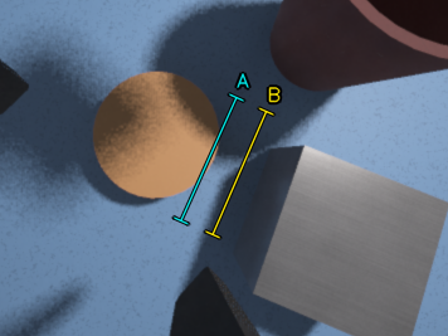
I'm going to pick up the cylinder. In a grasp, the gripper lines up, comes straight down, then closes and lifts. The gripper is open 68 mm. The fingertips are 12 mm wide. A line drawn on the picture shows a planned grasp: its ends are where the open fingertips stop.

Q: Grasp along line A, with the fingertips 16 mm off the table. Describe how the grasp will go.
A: It slips out as the fingers close.
